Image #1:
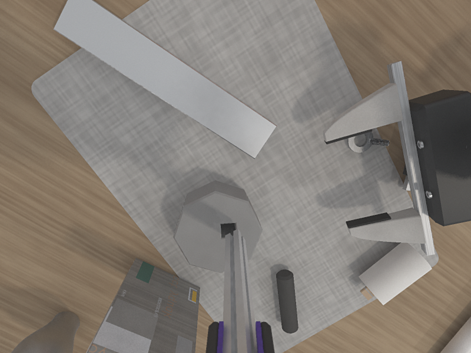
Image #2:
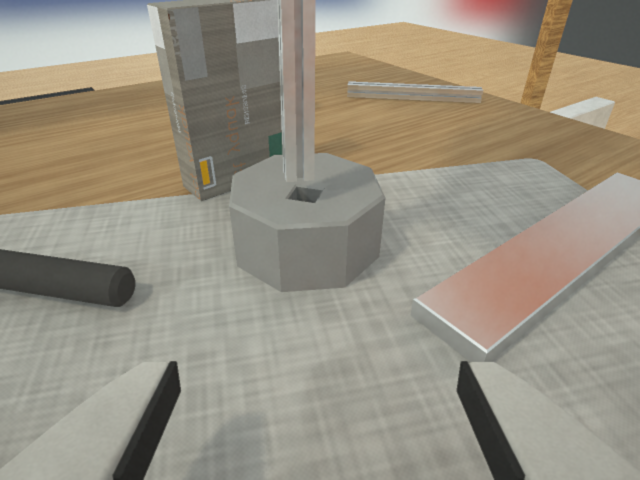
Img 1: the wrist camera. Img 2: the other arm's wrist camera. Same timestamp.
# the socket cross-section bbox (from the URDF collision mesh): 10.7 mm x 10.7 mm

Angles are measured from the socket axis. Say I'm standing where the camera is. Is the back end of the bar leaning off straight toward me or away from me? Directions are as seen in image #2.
Away

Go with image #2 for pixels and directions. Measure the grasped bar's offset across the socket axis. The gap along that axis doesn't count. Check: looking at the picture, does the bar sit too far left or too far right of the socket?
Too far left

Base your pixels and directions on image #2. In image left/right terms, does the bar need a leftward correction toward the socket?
No

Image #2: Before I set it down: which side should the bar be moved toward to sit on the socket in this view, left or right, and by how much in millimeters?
Right, 2 millimeters

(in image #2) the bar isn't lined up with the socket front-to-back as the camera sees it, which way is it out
forward, toward the camera

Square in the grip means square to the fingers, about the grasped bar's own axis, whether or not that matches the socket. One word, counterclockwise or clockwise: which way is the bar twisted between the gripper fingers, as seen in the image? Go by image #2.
counterclockwise

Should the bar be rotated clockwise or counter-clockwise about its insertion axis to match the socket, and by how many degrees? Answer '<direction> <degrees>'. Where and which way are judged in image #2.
clockwise 27

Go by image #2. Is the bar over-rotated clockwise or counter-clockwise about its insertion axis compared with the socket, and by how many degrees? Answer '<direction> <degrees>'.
counter-clockwise 27
